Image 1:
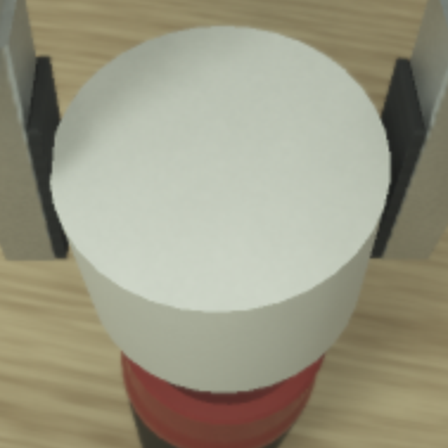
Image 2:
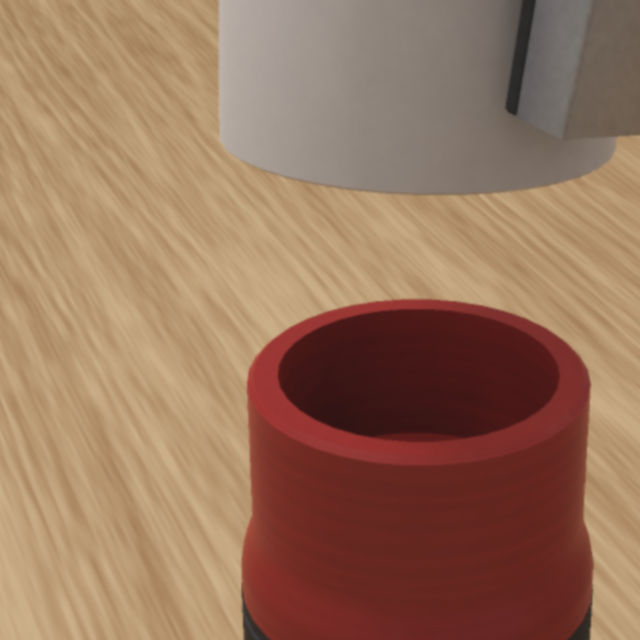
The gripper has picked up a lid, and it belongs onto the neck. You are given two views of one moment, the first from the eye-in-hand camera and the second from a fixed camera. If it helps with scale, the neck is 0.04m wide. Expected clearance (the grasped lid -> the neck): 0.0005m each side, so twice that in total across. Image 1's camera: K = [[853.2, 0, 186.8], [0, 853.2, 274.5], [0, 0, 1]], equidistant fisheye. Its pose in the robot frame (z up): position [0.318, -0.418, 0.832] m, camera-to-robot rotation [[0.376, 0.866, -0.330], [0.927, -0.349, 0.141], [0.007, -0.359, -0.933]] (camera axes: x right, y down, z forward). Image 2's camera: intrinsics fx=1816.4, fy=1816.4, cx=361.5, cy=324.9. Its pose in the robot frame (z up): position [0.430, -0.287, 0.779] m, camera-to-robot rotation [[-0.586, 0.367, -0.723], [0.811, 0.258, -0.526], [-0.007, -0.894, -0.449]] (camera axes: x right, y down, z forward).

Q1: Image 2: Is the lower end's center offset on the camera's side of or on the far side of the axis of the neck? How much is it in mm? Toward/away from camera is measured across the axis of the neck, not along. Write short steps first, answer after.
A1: Image 2: lower end at (416, 139), neck at (418, 370)
Image 1: lower end at (224, 261), neck at (225, 320)
Let g be the gap along the axis, d the offset away from image 2's camera, and s the offset to the right in image 2
s ≈ -0.4 mm
In image 2 it looks 25.5 mm out along the axis: 0.88 g + 0.47 d = 25.5
In image 1 it looks -1.6 mm across the axis (right is positive): -0.91 d + 0.41 s = -1.6
Solving: g = 28.1 mm, d = 1.6 mm
Final answer: 1.6 mm to the far side
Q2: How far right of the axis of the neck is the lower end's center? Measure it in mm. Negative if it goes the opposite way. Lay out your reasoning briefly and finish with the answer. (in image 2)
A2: Lower end at (416, 139), neck at (418, 370)
Gap along the axis ≈ 28.1 mm
Pushed straight on, it lands at (415, 364)
Its miss has a component of 3.2 px left
Scale that way ≈ 8.57 px/mm
Offset = 3.2 / 8.57 = 0.4 mm
Final answer: -0.4
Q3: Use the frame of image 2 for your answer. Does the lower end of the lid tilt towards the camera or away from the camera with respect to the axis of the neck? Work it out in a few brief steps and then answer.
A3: Lower end at (416, 139)
10 mm back along its center line: (420, 49)
If it were straight, that would be at (417, 51)
The difference has a component of 3.0 px away from the camera
At about 2.9 px/mm, that's 3.0 / 2.9 = 1.0 mm
Its back end leans asin(1.0 / 10) = 6° that way, so its lower end points towards the camera
Final answer: Towards
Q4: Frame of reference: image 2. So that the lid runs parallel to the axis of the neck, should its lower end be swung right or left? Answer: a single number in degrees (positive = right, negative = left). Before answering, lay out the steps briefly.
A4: Lower end at (416, 139)
10 mm back along its center line: (420, 49)
If it were straight, that would be at (417, 51)
The difference has a component of 2.5 px right
At about 9.27 px/mm, that's 2.5 / 9.27 = 0.3 mm
Its back end leans asin(0.3 / 10) = 2° that way, so its lower end points left
Final answer: +2
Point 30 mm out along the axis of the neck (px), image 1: (235, 260)
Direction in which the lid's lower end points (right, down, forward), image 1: [0.06, 0.43, 0.90]
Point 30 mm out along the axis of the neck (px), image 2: (420, 127)
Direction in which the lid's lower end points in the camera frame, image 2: [-0.02, 0.93, 0.36]
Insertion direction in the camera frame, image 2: [0.01, 0.89, 0.45]
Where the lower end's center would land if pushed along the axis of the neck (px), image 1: (217, 317)
